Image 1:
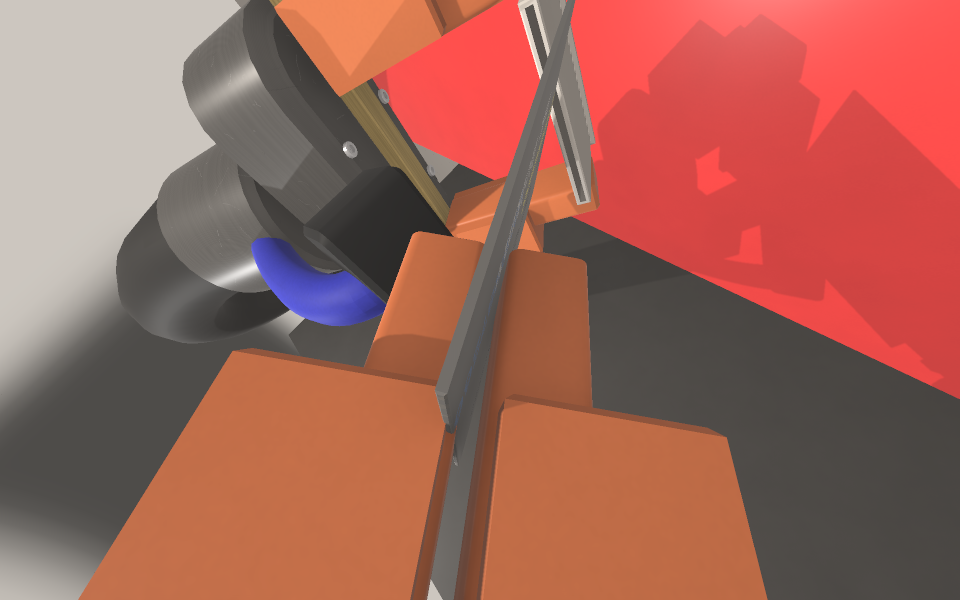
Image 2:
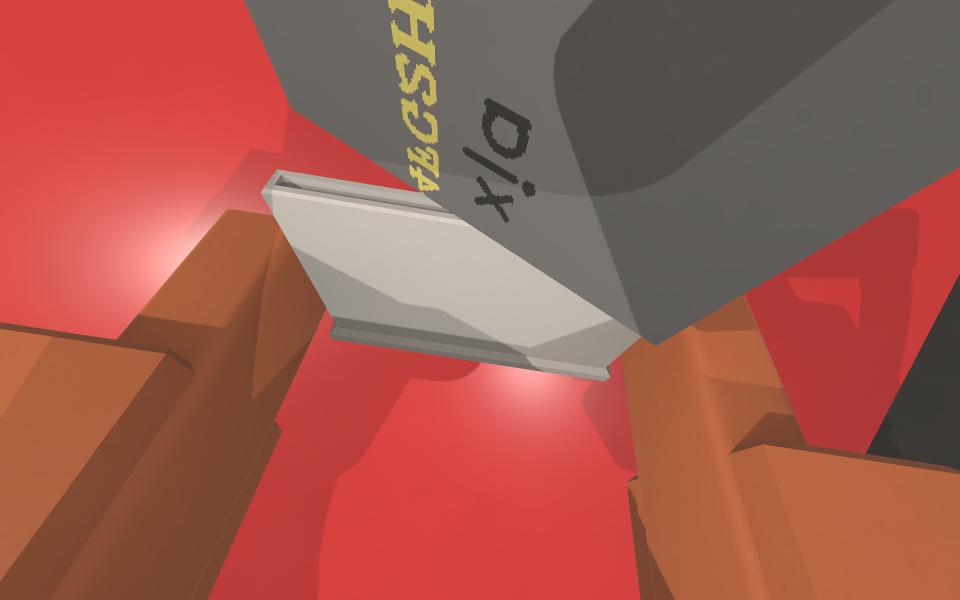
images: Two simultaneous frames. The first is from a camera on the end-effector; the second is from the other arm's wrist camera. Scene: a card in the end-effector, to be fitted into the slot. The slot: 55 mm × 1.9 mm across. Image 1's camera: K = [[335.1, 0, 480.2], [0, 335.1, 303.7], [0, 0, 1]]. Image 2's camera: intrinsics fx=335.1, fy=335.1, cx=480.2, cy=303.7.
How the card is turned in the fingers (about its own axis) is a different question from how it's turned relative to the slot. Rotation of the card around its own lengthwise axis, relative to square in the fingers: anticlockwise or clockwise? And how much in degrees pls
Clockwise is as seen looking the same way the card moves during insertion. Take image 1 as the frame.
Anticlockwise, 2 degrees
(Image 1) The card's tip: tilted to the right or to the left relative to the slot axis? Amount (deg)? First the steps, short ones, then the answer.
Tip at (549, 109)
50 mm back along its center line: (508, 251)
If it were straight, that would be at (532, 247)
The difference has a component of 23.2 px to the left
At about 5.35 px/mm, that's 23.2 / 5.35 = 4.3 mm
Its back end leans asin(4.3 / 50) = 5° that way, so its tip points to the right
Answer: Right, 5 degrees
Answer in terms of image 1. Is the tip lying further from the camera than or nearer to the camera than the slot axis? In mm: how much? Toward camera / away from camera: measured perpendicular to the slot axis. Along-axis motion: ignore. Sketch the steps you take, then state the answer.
Image 1: tip at (549, 109), slot at (561, 124)
Image 2: tip at (451, 209), slot at (496, 215)
Let g be the gap along the axis, d the offset away from image 1's camera, and s the offset to the right in image 1
s ≈ -3.7 mm
In image 1 it looks -3.5 mm out along the axis: 0.47 g + 0.88 d + 0.03 s = -3.5
In image 2 it looks -0.3 mm out along the axis: 0.73 g - 0.23 d + 0.64 s = -0.3
Solving: g = 1.4 mm, d = -4.6 mm
Answer: Nearer, 4.6 mm
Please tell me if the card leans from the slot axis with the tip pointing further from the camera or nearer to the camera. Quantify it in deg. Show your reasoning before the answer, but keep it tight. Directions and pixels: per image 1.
If it were straight, the card would be seen about 26° from end-on
It's seen about 29° from end-on
Its back end leans 29 - 26 = 3° further from the camera, so its tip points nearer to the camera
Answer: Nearer, 3 degrees
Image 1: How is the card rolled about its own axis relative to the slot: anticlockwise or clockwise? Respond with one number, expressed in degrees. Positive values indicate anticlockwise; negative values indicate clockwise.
-29
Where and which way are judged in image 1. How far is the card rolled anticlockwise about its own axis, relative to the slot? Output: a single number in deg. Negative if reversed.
-29
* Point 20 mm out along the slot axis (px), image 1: (558, 167)
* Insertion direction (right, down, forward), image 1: [0.18, -0.82, 0.54]
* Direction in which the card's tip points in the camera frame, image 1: [0.26, -0.83, 0.50]
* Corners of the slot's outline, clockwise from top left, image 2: (284, 175), (705, 244), (708, 255), (277, 185)
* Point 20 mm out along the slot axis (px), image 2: (534, 17)
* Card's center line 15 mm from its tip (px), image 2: (452, 78)
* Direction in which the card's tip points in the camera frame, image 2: [-0.09, 0.44, 0.89]
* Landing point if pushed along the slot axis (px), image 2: (450, 218)
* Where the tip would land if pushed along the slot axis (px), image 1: (549, 107)
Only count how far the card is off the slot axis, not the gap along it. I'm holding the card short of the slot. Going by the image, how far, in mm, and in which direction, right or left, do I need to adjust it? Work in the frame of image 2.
5.6 mm, right
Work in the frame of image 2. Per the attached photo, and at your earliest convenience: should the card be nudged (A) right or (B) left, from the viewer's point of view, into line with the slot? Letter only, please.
A
